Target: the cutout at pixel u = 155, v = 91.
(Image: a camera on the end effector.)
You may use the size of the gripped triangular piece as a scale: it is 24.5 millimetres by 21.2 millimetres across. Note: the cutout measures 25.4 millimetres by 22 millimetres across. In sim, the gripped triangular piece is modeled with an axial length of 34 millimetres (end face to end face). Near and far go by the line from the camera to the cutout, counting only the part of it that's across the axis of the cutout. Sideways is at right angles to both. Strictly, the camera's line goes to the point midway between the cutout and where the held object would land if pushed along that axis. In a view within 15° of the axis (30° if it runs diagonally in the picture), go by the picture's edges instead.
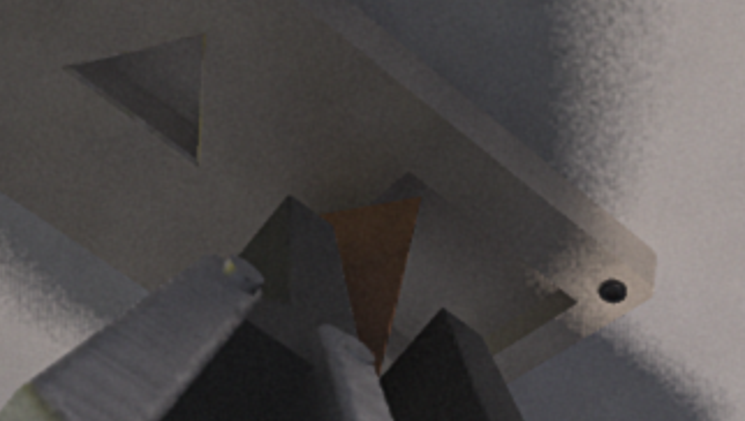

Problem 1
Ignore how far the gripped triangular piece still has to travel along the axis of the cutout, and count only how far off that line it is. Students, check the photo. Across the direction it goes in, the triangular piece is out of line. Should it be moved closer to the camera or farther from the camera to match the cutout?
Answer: Closer
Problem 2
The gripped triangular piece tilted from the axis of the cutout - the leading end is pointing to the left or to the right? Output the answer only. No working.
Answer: left
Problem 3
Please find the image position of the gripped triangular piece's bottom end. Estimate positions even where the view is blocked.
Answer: (370, 235)
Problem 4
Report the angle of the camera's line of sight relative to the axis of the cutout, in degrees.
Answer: 43 degrees
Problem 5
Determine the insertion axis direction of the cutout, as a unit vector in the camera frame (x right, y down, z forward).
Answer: [0.22, -0.69, 0.69]
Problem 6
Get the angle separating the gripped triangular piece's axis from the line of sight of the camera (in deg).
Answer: 44 degrees
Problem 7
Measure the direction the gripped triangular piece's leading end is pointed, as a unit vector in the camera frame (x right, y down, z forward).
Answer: [0.18, -0.69, 0.70]
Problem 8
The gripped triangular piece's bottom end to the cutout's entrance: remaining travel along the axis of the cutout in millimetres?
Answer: 1.5 mm
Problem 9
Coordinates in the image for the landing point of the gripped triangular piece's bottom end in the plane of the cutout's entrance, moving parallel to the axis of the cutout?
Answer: (372, 229)
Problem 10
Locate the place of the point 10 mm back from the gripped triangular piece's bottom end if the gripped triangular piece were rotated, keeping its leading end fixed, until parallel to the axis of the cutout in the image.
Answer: (356, 276)
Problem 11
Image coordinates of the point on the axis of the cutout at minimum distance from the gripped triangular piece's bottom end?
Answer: (151, 97)
